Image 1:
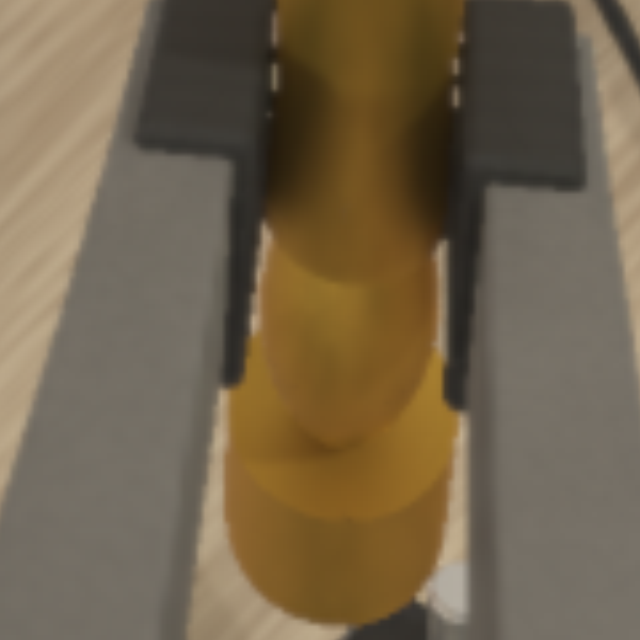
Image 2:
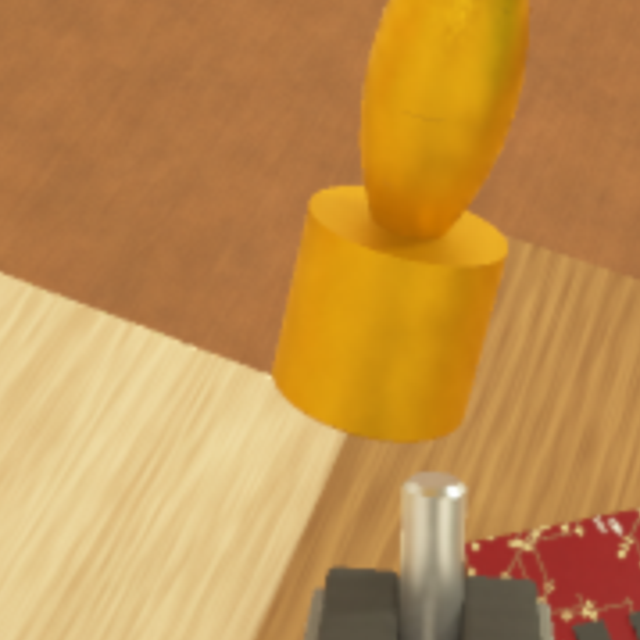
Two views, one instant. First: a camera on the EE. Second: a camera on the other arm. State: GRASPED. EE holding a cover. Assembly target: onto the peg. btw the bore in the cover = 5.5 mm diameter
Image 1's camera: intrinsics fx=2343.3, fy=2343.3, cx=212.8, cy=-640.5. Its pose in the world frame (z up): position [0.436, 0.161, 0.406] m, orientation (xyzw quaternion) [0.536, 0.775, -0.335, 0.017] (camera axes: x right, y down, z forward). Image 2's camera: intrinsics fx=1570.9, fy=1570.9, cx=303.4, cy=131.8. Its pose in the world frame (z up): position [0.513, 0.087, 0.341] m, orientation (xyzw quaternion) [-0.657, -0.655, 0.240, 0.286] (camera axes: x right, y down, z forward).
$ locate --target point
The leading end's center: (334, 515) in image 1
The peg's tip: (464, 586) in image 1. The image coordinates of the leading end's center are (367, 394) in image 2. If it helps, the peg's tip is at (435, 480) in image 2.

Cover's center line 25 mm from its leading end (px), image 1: (348, 307)
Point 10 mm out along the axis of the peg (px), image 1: (466, 480)
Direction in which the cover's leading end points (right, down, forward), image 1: [0.00, 0.80, 0.60]
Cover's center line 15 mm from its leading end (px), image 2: (412, 210)
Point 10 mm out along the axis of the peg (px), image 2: (439, 358)
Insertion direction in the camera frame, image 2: [-0.03, 0.99, 0.12]
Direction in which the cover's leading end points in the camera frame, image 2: [-0.20, 0.94, 0.29]
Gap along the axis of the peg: 9 mm
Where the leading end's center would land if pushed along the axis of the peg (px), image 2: (363, 508)
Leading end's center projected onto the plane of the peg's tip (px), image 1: (335, 610)
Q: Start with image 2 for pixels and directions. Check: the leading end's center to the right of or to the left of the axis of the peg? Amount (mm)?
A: Left, 5 mm
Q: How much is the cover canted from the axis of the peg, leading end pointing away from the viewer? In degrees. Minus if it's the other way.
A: 9
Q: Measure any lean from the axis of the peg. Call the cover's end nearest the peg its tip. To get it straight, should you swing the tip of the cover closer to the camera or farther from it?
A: closer
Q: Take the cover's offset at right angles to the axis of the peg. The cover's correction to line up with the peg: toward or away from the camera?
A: Away
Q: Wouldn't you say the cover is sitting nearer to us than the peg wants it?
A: Yes
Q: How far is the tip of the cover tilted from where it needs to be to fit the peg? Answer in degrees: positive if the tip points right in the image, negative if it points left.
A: -11°
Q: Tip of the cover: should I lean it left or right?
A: Right.
